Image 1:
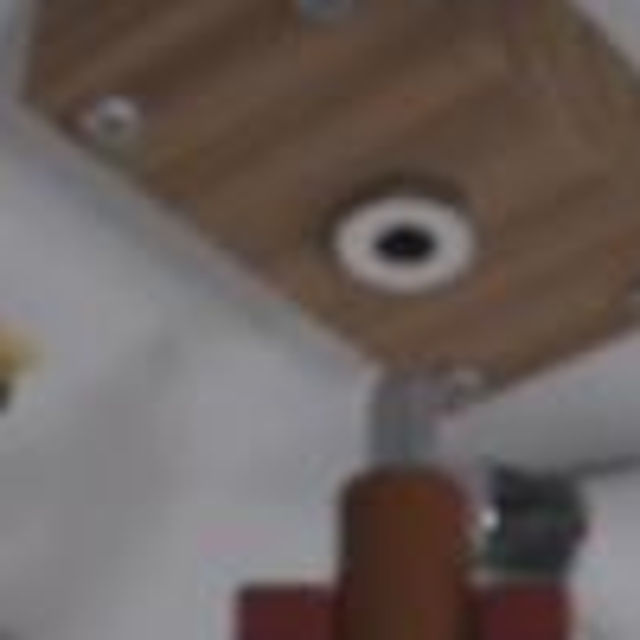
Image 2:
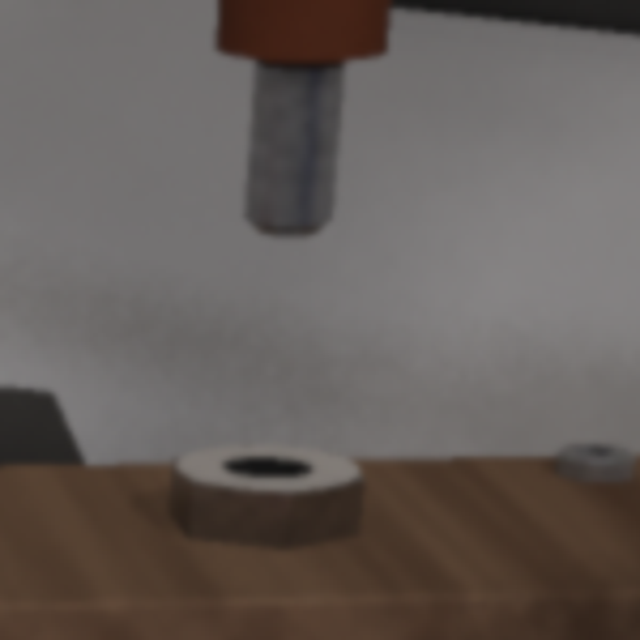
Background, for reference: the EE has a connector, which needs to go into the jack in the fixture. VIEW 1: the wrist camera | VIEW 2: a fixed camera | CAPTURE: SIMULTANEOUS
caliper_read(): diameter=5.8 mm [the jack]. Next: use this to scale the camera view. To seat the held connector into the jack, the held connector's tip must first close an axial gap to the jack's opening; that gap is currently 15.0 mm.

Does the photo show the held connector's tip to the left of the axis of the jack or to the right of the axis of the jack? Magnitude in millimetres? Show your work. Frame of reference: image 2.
Leading end at (287, 231), jack at (267, 468)
Gap along the axis ≈ 15.0 mm
Pushed straight in, it lands at (268, 467)
Its miss has a component of 0.9 px to the right
Scale that way ≈ 15.81 px/mm
Offset = 0.9 / 15.81 = 0.1 mm
Final answer: 0.1 mm right
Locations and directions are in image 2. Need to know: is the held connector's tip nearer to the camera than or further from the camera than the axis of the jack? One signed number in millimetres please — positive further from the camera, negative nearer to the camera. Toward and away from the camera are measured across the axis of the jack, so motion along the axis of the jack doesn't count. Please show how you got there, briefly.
Image 2: leading end at (287, 231), jack at (267, 468)
Image 1: leading end at (403, 384), jack at (405, 245)
Let g be the gap along the axis, d the offset away from image 2's camera, and s the offset to the right in image 2
s ≈ 0.1 mm
In image 2 it looks 14.6 mm out along the axis: 0.97 g + 0.24 d = 14.6
In image 1 it looks -0.2 mm across the axis (right is positive): -0.91 d - 0.41 s = -0.2
Solving: g = 15.0 mm, d = 0.2 mm
Final answer: 0.2
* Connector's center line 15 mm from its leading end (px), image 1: (403, 543)
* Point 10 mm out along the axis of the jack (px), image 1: (405, 336)
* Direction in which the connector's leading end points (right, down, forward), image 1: [0.00, -0.79, 0.62]
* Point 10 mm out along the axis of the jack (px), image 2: (280, 311)
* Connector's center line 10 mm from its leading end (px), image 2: (299, 66)
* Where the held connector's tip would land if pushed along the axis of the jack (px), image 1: (403, 245)
